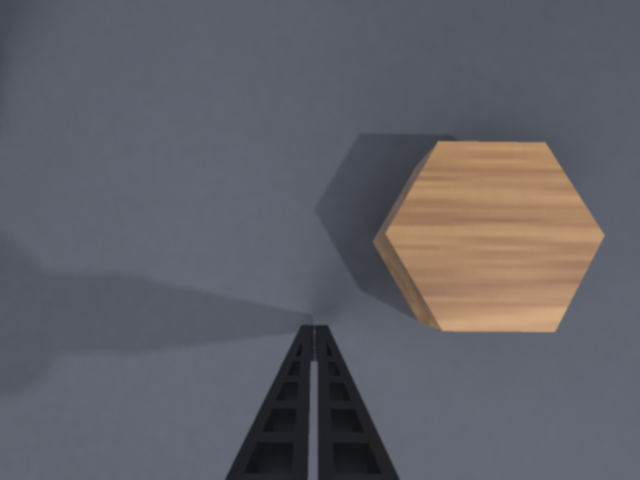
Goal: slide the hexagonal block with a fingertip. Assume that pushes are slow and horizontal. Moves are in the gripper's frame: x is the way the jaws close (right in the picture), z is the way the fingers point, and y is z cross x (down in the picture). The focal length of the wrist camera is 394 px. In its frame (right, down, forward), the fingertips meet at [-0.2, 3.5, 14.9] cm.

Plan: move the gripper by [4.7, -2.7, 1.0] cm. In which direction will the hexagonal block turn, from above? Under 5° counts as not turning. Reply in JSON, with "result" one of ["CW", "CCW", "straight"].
{"result": "straight"}

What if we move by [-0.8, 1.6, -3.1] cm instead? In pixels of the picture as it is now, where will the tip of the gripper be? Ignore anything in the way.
[289, 426]

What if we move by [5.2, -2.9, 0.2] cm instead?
[457, 259]

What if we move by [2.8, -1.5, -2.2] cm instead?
[401, 325]
